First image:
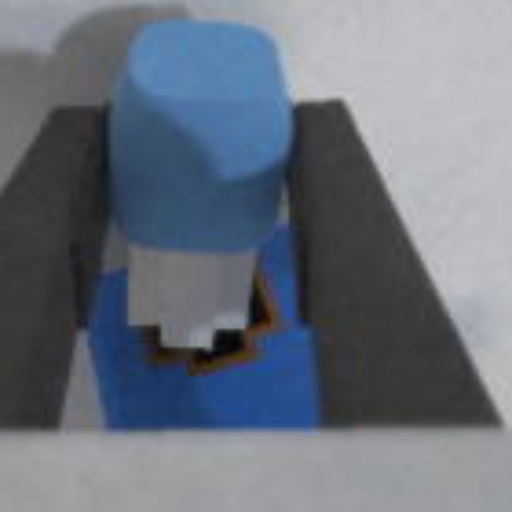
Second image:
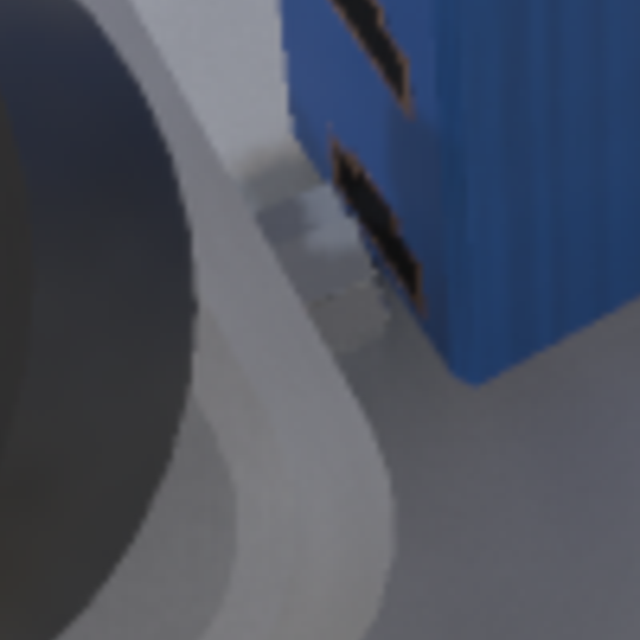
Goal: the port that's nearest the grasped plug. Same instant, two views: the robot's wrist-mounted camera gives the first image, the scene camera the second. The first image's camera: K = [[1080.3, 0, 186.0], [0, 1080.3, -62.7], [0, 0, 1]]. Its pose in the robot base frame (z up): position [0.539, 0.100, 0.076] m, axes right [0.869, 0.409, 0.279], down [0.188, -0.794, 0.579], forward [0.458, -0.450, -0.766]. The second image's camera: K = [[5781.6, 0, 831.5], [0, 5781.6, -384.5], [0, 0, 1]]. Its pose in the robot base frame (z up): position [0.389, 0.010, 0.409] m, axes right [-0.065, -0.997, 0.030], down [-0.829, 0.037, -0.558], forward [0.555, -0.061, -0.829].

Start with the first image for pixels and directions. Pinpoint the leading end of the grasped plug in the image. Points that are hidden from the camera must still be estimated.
(187, 299)
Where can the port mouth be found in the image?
(206, 310)
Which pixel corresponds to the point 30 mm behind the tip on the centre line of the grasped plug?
(203, 87)
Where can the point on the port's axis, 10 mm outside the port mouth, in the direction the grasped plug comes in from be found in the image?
(200, 251)
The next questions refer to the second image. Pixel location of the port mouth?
(377, 223)
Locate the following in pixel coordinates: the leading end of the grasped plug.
(359, 258)
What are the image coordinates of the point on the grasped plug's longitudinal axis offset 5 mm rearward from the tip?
(298, 283)
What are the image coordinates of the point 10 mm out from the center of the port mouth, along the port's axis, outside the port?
(263, 285)
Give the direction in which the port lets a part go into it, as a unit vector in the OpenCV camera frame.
[0.84, -0.43, 0.32]
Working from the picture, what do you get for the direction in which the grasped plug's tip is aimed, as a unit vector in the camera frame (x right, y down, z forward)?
[0.90, -0.35, 0.28]
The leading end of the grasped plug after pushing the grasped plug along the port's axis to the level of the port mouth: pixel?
(389, 242)
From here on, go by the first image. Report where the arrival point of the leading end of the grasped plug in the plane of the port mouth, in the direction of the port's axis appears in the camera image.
(188, 314)
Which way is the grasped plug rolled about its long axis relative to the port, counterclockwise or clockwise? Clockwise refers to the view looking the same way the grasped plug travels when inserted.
Clockwise
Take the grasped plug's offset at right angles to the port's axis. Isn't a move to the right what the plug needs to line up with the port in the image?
Yes
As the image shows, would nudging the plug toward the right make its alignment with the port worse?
No
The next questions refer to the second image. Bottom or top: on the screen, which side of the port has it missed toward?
bottom
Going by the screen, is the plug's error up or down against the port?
The error is down on the screen.
